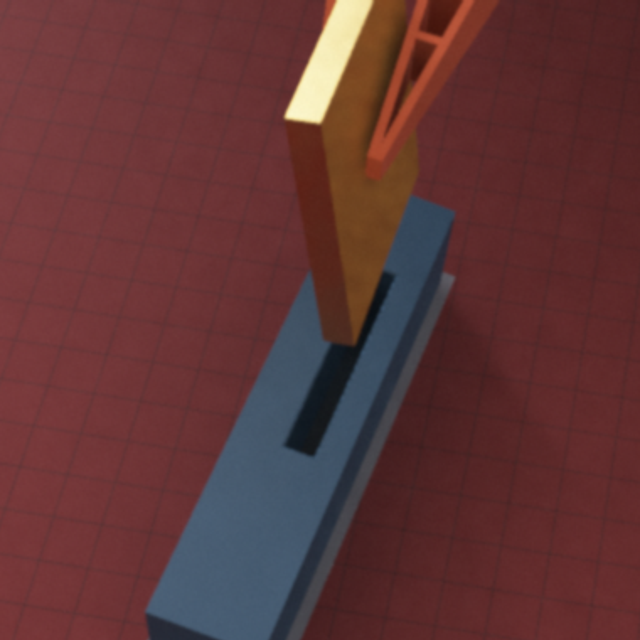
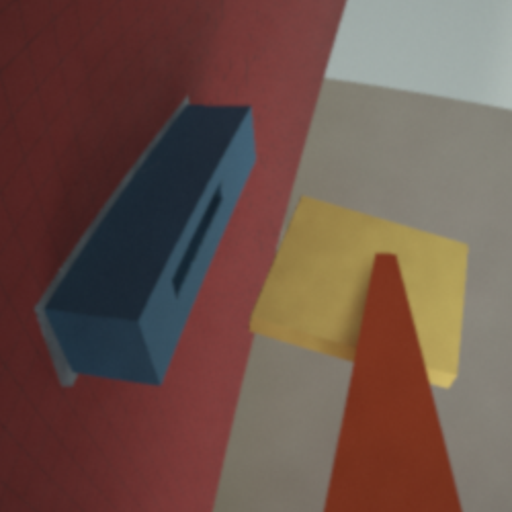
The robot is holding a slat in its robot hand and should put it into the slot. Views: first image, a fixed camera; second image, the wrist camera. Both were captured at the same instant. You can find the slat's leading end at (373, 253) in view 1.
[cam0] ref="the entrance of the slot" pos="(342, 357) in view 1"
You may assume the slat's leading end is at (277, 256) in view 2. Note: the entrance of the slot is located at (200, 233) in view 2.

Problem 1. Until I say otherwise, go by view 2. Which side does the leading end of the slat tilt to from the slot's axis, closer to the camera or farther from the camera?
closer

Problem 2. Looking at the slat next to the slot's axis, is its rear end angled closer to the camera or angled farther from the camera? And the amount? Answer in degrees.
4° farther

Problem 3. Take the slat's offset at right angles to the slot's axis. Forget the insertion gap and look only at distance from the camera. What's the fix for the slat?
Move it away from the camera.

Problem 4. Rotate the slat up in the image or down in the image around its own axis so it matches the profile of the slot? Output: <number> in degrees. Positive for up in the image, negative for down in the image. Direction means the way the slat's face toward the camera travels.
5

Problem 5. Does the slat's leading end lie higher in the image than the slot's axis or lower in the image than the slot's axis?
lower

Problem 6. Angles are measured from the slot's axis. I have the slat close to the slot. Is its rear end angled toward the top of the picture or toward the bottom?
Bottom
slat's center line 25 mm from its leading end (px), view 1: (360, 149)
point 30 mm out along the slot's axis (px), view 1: (352, 269)
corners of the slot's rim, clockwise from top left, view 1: (367, 264), (396, 274), (314, 457), (284, 445)
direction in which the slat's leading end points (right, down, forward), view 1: [0.03, 0.52, 0.85]
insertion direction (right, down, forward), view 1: [-0.15, 0.38, 0.91]
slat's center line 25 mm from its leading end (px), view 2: (367, 283)
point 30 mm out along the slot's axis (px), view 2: (303, 240)
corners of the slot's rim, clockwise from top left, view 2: (221, 180), (223, 197), (176, 298), (172, 280)
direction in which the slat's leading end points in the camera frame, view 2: [-0.96, -0.28, 0.00]
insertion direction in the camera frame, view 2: [-1.00, -0.06, 0.06]
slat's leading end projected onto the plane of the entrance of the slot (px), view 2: (190, 250)
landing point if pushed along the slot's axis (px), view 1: (363, 324)

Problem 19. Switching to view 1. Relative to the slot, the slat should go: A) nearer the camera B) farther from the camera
A

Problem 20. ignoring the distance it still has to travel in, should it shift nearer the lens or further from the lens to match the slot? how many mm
nearer the lens, 8.6 mm
